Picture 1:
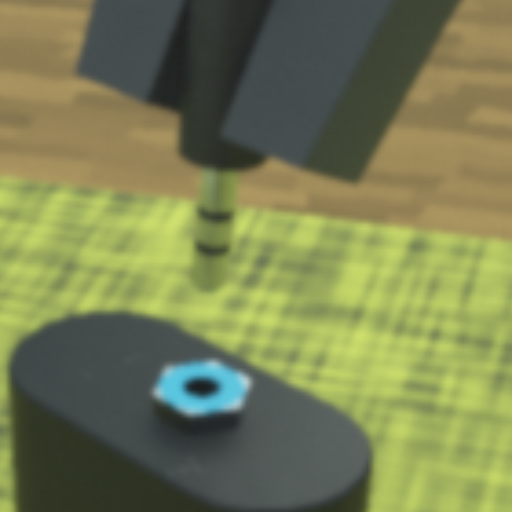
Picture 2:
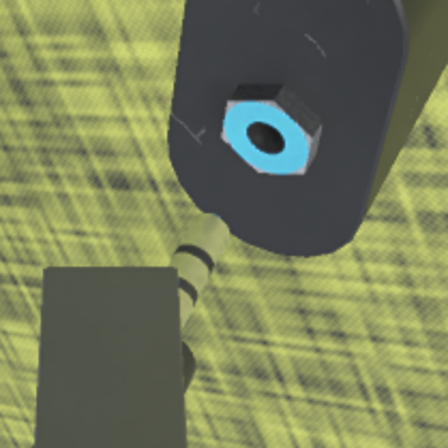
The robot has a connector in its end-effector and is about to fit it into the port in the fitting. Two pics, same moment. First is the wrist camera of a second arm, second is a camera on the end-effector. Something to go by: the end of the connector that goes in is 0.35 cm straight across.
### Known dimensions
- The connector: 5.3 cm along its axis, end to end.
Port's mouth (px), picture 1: (202, 387)
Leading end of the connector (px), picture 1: (207, 286)
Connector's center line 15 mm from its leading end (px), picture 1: (224, 141)
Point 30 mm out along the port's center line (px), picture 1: (210, 107)
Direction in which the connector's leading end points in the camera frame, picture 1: [-0.02, 0.81, 0.58]
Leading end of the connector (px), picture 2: (213, 222)
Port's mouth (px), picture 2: (265, 137)
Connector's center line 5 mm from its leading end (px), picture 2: (191, 265)
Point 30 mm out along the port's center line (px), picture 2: (110, 377)
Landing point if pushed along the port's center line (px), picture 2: (267, 139)
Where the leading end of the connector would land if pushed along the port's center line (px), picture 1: (204, 387)
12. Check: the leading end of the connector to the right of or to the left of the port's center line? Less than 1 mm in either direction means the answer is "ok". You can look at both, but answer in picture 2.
ok
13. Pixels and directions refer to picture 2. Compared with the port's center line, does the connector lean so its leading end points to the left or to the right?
Left
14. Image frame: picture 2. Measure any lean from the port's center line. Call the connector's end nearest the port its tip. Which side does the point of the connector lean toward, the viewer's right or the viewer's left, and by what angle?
The viewer's left, 4°
